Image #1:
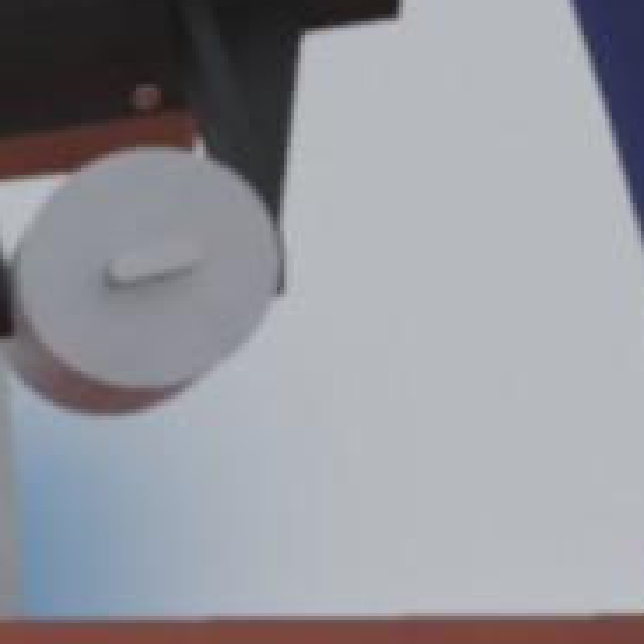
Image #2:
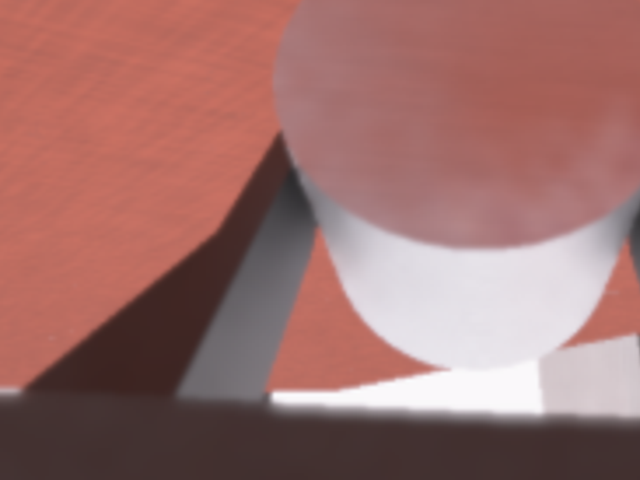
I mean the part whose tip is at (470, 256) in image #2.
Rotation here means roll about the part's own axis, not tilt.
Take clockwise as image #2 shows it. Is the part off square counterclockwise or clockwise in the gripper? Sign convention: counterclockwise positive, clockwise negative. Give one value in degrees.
-4
